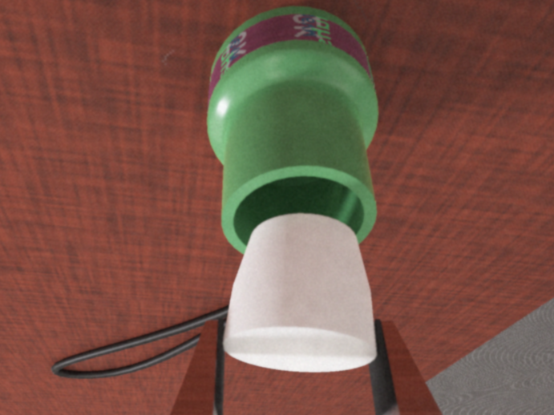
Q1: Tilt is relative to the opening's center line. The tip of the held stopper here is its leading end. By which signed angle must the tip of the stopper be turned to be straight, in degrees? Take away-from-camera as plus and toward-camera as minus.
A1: +6.3°
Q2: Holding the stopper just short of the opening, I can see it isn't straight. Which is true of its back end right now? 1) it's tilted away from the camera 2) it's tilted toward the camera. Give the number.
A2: 1
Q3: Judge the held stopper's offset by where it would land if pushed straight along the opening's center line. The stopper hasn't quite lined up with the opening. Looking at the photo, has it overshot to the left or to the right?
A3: It has overshot to the right.
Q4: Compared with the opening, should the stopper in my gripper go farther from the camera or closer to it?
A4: It should go closer to the camera.
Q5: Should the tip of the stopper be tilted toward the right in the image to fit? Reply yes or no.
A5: no
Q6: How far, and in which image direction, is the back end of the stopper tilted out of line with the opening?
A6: 6.0° to the left
